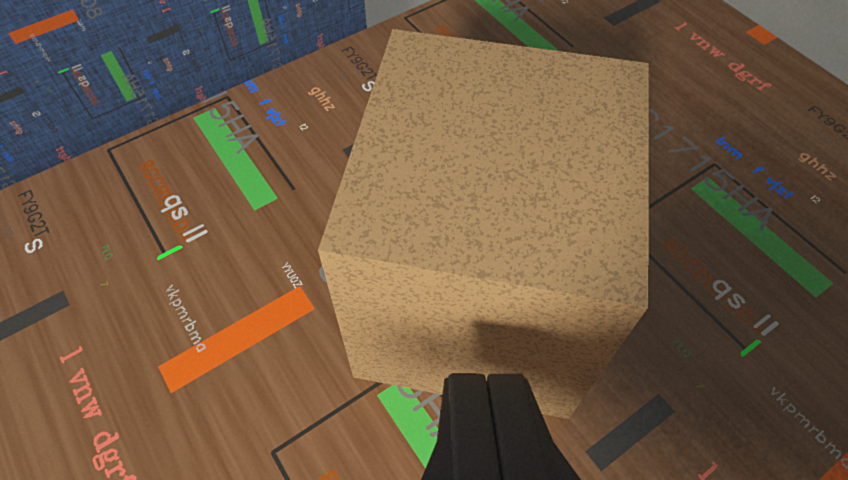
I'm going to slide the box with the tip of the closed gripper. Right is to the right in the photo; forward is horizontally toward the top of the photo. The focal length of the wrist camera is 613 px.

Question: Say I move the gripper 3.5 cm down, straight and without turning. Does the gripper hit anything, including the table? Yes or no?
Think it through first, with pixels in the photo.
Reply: Path of the gripper's tip: [483, 417] to [473, 452]
Height above the table: 7.5 cm to 4.0 cm
Nothing is in the way.
Answer: No
